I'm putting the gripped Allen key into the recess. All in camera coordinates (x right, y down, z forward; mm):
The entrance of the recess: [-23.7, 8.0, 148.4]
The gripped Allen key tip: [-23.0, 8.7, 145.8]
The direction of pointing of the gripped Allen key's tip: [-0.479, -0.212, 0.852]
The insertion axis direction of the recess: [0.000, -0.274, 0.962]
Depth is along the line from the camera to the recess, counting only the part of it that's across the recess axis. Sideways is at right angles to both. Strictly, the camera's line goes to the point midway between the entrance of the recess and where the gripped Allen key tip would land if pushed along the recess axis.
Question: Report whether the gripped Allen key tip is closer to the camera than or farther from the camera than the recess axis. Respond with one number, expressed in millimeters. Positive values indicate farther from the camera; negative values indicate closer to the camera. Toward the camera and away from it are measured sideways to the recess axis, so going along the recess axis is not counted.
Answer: -0.3
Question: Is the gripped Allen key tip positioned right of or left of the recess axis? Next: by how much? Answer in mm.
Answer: right, 0.6 mm
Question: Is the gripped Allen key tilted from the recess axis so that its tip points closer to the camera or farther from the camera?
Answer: farther
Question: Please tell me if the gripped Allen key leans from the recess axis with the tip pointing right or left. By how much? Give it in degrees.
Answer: left, 25°
